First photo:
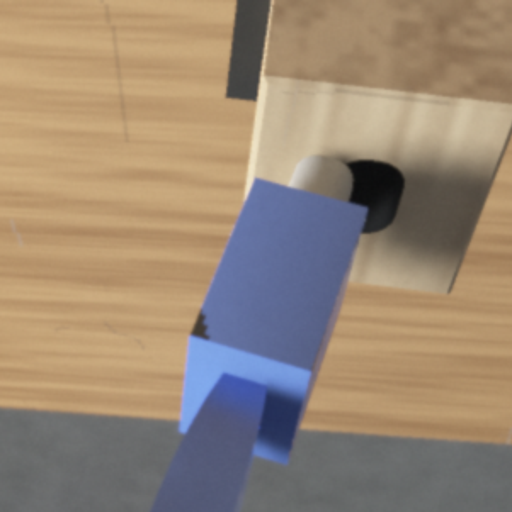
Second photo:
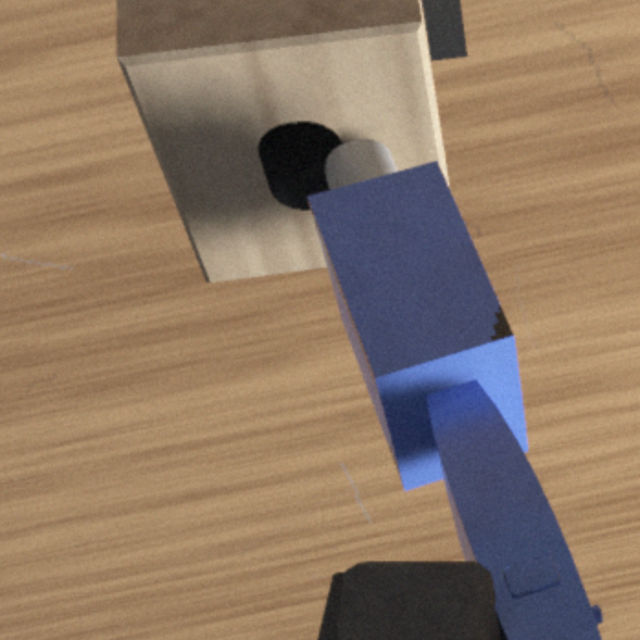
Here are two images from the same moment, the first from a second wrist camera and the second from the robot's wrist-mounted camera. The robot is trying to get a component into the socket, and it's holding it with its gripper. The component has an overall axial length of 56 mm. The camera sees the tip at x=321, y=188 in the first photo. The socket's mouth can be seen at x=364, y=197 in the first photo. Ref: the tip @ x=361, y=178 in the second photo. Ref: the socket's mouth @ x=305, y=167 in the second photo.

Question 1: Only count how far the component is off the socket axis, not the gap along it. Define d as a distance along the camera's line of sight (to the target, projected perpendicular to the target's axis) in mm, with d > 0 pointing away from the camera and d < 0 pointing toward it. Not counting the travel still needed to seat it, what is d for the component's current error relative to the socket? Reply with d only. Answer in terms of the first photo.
-1.4
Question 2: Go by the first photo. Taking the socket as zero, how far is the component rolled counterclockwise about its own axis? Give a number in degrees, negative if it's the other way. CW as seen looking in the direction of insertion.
0
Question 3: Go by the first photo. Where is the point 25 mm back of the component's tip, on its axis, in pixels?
x=222, y=452
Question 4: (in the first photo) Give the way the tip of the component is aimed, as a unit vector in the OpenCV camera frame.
[0.34, -0.83, 0.44]
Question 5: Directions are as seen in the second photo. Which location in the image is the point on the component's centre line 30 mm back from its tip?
x=506, y=540
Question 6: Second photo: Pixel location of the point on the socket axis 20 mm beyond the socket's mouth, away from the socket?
x=327, y=414
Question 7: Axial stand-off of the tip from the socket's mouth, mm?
0.6 mm
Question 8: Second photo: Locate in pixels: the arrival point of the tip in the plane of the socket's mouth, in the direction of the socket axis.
x=360, y=171
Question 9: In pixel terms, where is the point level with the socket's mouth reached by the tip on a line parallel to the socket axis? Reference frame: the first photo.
x=322, y=183
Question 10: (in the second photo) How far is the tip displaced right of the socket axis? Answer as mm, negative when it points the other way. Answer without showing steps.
+3.5
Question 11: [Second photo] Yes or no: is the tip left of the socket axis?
no
